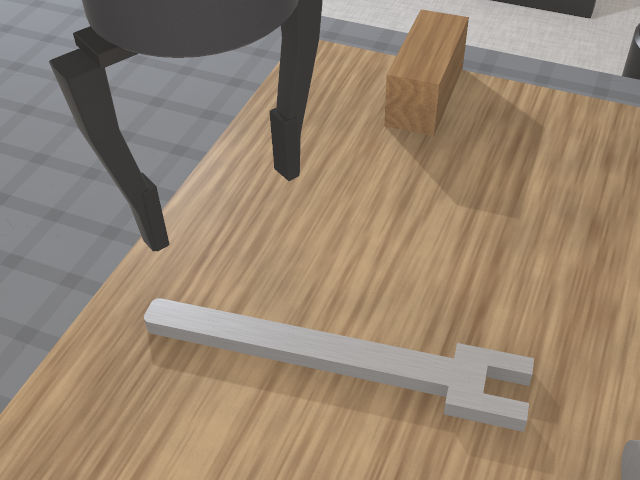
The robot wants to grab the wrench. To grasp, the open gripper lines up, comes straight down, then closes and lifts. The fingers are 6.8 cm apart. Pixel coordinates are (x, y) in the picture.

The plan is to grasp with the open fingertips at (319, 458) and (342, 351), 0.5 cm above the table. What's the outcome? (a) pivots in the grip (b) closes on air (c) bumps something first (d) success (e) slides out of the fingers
c
